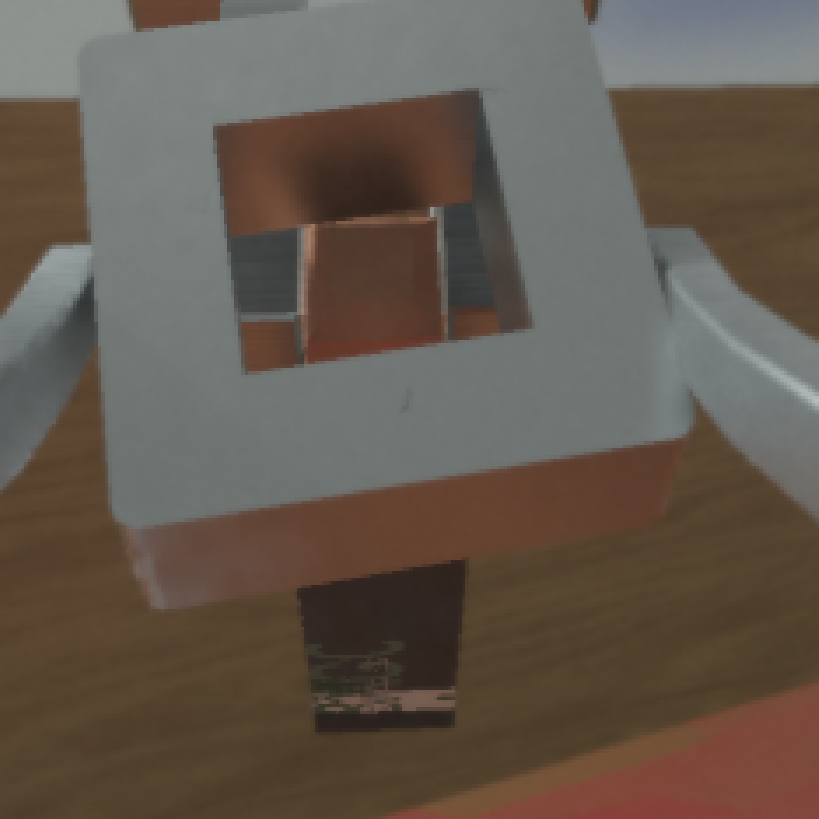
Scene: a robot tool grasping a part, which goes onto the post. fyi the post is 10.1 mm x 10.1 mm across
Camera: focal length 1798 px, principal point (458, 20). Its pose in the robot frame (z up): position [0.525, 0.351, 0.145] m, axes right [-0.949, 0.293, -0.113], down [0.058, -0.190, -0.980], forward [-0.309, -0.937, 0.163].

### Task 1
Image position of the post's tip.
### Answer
(372, 265)
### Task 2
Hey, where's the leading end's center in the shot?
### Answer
(371, 328)
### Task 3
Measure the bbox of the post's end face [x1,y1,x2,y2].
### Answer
[331, 228, 414, 304]
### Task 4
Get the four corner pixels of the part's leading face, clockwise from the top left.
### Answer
(105, 155), (559, 91), (670, 524), (144, 615)
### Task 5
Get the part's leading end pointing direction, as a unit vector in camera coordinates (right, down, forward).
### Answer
[-0.03, 0.58, 0.81]
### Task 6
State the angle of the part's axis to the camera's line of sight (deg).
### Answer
25.8
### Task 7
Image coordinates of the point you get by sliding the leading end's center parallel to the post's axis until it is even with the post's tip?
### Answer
(371, 331)
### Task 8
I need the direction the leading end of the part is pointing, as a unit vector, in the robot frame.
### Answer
[-0.19, -0.88, -0.43]
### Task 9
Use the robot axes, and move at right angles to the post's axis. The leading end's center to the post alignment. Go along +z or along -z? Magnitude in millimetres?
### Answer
5 mm +z
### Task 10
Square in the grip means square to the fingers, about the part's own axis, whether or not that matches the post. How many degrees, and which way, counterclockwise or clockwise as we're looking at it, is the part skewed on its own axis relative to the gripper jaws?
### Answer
7.6 degrees counterclockwise
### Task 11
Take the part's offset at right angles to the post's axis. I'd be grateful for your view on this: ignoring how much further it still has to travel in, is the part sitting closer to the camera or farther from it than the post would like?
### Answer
closer
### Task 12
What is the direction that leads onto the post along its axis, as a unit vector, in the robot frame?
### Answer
[-0.20, -0.89, -0.42]
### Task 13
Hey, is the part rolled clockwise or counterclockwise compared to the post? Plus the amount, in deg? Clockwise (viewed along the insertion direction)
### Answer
7.6° counterclockwise
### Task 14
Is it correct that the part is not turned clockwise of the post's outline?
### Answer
Yes
